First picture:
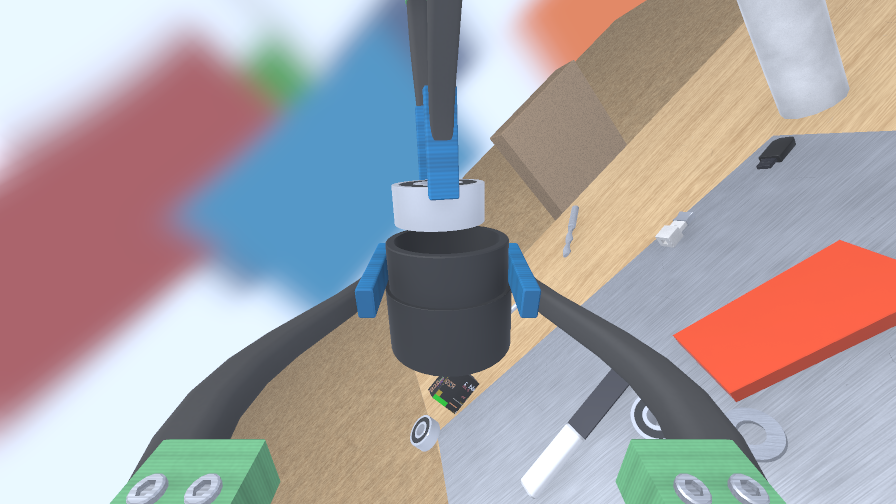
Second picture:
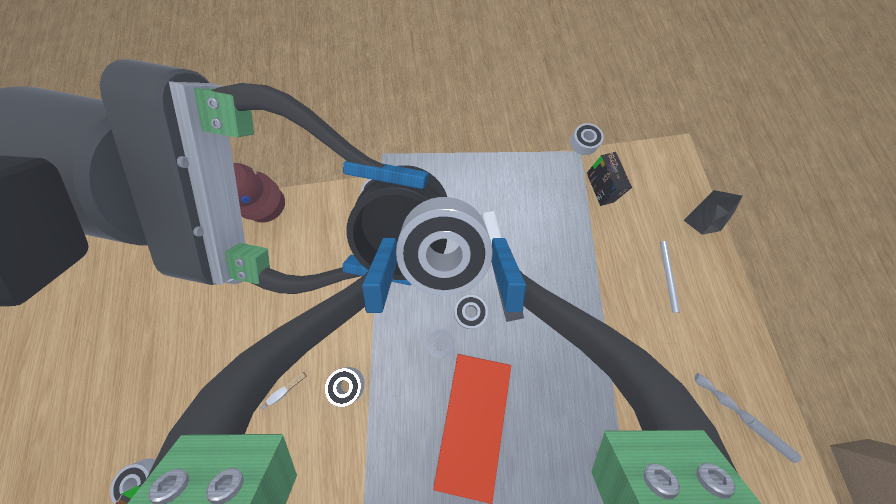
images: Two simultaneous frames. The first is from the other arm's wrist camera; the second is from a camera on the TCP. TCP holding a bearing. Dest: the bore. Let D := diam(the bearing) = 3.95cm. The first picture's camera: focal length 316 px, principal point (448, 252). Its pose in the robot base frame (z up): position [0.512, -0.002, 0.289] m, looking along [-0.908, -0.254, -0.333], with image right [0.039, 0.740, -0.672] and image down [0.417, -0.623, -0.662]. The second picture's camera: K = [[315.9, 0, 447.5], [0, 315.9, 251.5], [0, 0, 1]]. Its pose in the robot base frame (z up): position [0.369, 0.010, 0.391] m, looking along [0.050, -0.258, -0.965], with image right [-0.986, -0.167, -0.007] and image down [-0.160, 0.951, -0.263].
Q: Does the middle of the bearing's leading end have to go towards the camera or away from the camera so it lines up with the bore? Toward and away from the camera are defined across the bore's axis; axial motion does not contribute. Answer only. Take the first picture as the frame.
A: Towards
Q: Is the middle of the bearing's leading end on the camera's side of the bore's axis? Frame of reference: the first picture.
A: No
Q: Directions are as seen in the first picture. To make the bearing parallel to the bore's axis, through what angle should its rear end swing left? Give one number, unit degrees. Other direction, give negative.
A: 0.0
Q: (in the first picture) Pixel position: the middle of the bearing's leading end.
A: (439, 221)
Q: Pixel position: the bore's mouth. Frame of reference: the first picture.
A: (446, 237)
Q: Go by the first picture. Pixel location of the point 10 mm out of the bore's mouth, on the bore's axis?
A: (445, 211)
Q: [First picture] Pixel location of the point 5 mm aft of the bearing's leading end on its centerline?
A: (439, 209)
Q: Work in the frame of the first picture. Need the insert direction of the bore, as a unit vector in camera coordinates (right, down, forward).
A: [0.04, 0.95, 0.30]
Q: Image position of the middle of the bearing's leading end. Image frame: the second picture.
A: (444, 239)
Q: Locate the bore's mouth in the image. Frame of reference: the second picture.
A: (397, 237)
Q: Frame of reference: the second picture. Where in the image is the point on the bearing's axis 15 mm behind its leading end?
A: (444, 253)
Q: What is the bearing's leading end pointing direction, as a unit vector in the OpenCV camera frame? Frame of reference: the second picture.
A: [-0.01, -0.43, 0.90]
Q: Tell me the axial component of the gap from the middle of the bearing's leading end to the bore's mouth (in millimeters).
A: 2.0 mm
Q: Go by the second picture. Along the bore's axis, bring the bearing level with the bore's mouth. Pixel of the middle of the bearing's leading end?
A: (444, 237)
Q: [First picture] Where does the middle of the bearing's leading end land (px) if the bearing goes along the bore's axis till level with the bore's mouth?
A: (439, 225)
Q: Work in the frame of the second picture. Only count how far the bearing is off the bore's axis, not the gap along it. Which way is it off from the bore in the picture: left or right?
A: Right
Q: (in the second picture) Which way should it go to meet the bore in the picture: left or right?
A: Left
